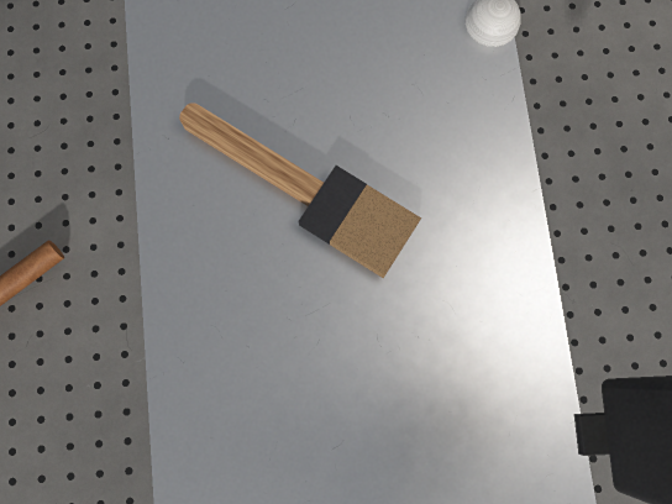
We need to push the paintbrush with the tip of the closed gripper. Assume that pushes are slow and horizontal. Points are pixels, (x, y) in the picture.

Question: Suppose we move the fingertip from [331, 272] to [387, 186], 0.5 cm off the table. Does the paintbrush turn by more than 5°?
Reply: Yes.
